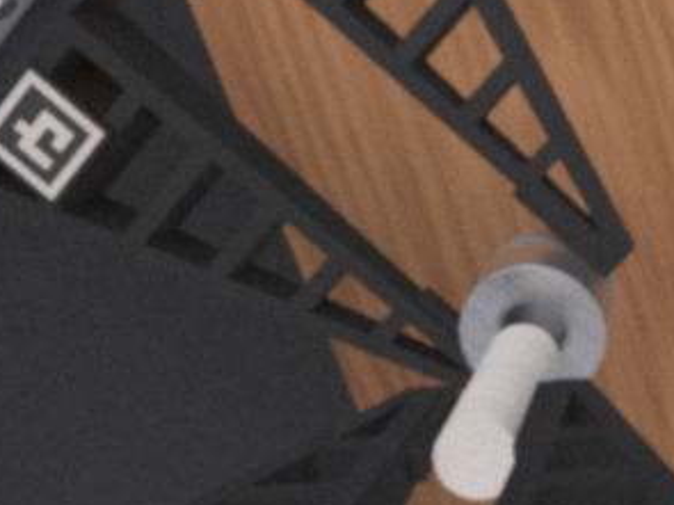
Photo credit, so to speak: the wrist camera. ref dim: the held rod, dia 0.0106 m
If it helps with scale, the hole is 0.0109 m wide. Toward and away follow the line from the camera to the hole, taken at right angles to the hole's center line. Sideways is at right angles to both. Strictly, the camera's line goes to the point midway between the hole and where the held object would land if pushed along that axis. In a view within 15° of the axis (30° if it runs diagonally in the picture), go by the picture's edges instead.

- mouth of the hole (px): (532, 335)
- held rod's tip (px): (524, 356)
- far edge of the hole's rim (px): (520, 364)
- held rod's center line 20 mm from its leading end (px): (501, 406)
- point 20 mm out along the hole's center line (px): (512, 384)
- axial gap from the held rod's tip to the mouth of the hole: 9.3 mm
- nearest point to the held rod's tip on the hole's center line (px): (523, 357)
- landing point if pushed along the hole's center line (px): (532, 335)
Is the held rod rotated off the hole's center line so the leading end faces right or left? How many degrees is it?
1 degree right
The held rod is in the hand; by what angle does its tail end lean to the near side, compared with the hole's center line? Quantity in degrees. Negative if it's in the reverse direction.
+2
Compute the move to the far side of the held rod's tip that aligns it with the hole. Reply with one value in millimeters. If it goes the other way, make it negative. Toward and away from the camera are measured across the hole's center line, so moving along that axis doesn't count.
+0.1
